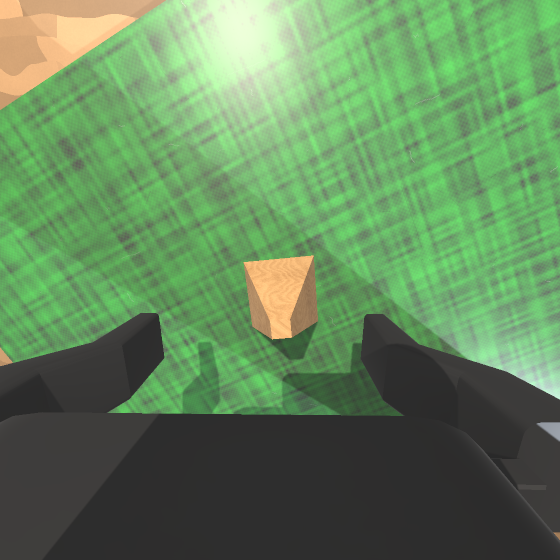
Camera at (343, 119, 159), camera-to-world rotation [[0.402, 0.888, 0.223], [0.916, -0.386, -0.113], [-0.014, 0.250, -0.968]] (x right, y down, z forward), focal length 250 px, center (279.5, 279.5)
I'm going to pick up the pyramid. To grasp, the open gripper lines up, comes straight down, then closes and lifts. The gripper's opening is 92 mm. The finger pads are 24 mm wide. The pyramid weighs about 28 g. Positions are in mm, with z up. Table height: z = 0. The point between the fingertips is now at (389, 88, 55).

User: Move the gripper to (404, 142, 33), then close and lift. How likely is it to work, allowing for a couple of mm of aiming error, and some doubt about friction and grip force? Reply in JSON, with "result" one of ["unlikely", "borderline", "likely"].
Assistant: {"result": "unlikely"}

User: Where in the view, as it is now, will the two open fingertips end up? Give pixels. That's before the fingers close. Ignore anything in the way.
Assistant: (283, 305) and (457, 306)

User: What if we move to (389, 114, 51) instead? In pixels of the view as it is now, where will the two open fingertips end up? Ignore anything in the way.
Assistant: (213, 313) and (412, 314)

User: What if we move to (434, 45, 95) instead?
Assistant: (71, 537) and (325, 541)

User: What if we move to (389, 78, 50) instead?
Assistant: (149, 339) and (339, 340)

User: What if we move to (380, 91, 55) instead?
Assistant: (157, 318) and (362, 319)
